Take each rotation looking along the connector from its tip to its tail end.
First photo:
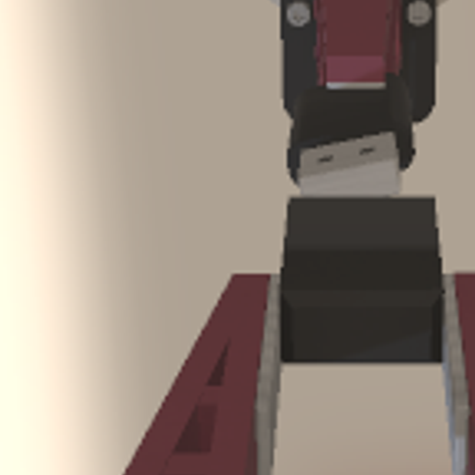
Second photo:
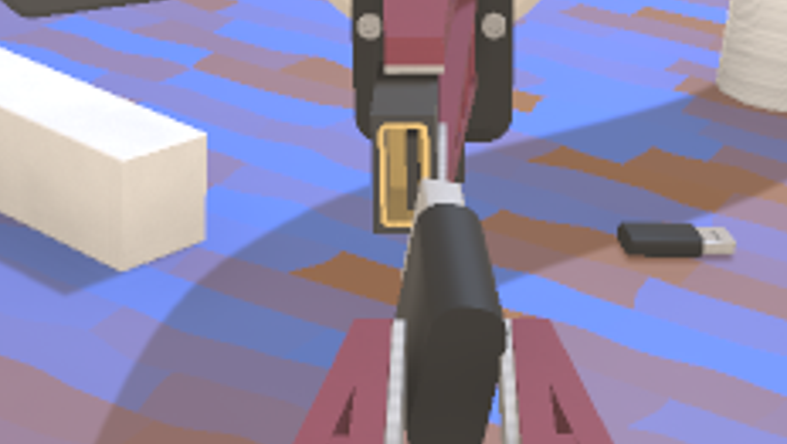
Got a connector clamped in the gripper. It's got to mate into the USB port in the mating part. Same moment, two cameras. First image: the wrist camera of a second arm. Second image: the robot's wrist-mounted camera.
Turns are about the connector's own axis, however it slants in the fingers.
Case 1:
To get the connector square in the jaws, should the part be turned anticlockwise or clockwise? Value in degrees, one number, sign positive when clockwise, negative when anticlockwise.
12
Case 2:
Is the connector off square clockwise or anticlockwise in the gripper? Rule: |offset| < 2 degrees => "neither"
Anticlockwise
